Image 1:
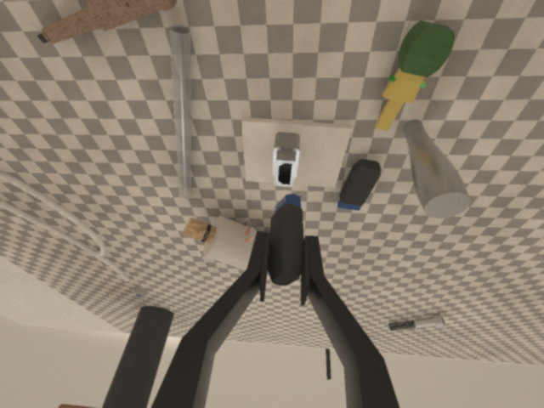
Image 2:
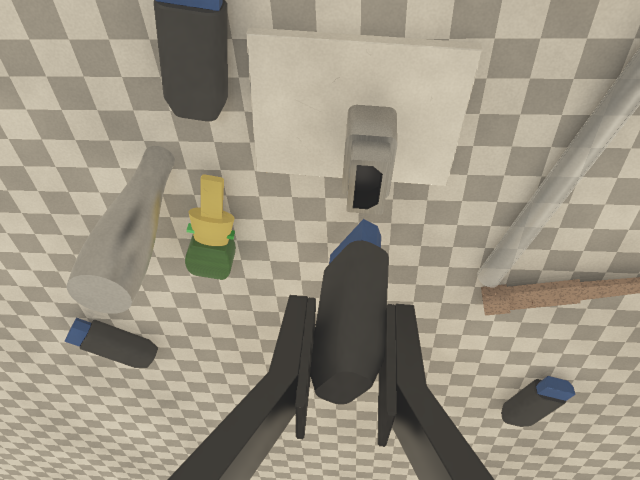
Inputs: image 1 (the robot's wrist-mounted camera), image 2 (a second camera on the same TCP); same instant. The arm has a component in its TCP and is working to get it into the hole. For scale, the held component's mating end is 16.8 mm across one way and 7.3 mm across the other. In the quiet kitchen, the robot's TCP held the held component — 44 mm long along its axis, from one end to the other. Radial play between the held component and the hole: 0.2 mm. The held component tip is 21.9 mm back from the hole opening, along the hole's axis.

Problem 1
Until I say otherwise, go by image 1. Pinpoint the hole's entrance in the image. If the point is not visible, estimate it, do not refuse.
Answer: x=284, y=174

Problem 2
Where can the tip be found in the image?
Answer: x=286, y=202

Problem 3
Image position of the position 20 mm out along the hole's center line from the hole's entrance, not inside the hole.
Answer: x=282, y=199

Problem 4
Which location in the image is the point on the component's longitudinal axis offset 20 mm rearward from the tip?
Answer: x=285, y=233

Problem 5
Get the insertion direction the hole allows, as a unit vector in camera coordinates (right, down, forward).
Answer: [0.08, -0.76, 0.65]

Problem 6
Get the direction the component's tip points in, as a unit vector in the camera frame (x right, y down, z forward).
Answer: [0.05, -0.78, 0.62]

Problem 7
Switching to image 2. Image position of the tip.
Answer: x=357, y=242

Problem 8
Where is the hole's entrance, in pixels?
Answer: x=367, y=188

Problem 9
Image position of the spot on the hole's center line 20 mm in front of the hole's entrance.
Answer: x=365, y=237

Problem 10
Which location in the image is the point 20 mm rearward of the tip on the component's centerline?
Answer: x=352, y=300

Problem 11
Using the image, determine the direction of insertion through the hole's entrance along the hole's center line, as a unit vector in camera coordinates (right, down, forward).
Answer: [0.08, -0.74, 0.67]

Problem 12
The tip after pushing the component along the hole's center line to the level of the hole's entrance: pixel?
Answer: x=360, y=187

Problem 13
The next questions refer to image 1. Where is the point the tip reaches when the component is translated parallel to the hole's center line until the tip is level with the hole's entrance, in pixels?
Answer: x=288, y=174

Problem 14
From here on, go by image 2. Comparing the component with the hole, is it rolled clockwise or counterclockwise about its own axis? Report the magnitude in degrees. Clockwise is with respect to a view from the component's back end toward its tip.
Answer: 28 degrees clockwise

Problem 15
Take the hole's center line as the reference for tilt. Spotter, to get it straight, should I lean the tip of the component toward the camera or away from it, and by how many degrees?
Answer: Toward the camera, 2°

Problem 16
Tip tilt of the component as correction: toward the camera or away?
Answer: As correction, the tip should be tilted 2° toward the camera.

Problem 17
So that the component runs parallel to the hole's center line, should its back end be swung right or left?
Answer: right

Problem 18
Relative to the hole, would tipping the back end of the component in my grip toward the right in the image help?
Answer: Yes
